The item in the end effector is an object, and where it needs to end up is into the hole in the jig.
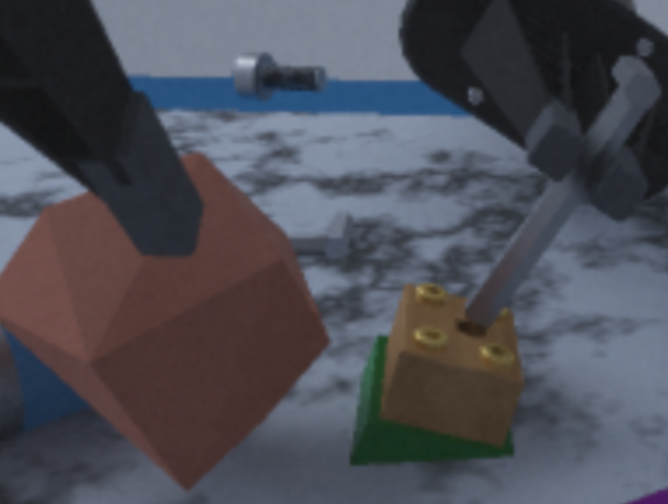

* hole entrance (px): (471,329)
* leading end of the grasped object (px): (475,318)
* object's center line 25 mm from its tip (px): (546,219)
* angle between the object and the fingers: 90.0 degrees
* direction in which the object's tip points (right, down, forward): [-0.56, 0.80, 0.22]
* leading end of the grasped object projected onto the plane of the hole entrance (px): (471,331)
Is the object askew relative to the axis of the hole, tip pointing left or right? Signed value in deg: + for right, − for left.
-16.4
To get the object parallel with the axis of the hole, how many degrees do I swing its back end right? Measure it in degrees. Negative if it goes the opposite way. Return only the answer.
-16.4
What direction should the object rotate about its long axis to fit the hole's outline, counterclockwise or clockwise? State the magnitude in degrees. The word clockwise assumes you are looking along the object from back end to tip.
Hard to tell from this view: probably between 25.0 degrees clockwise and 21.0 degrees counterclockwise. A closer look or another angle would help.
